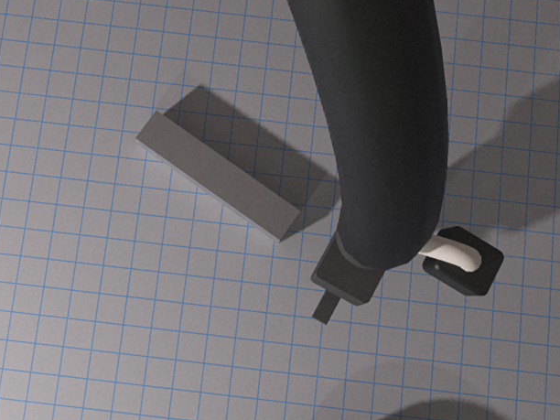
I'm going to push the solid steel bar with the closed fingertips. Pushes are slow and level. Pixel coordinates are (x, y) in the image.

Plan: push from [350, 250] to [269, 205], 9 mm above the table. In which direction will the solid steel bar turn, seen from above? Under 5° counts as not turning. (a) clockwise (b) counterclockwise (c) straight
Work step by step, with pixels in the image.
In the image, it goes mostly left.
The center of mass is at [217, 177].
The push's line passes through the center of mass.
Pushing left, through the center of mass, slides it with almost no turn.
Answer: c
